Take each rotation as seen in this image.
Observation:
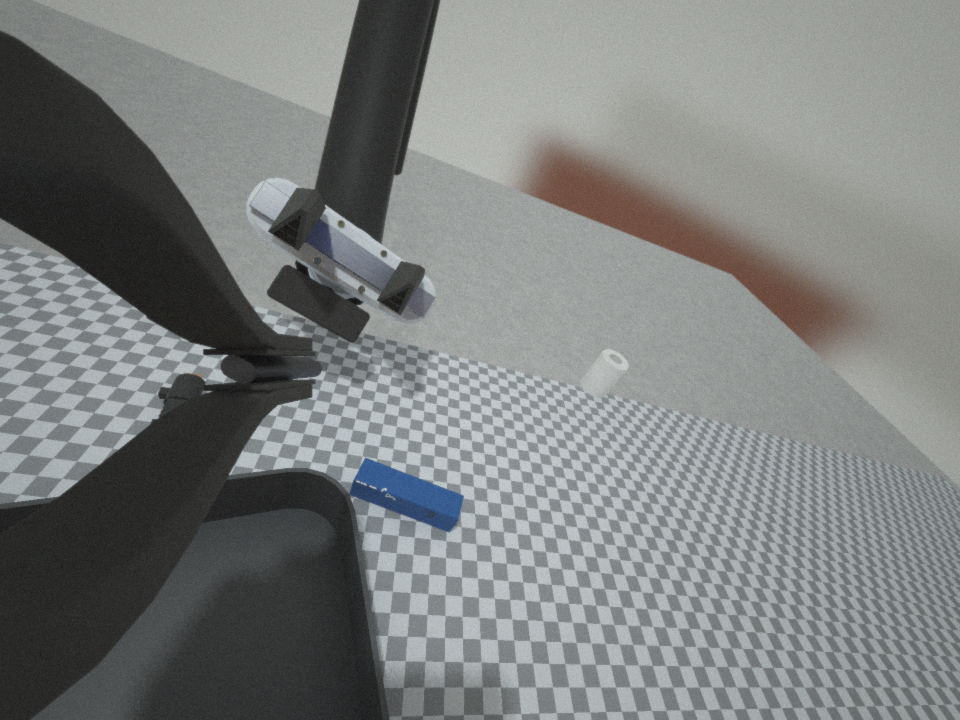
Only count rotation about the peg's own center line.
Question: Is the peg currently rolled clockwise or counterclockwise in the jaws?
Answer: clockwise

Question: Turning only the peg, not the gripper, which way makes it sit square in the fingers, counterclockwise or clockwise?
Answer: counterclockwise
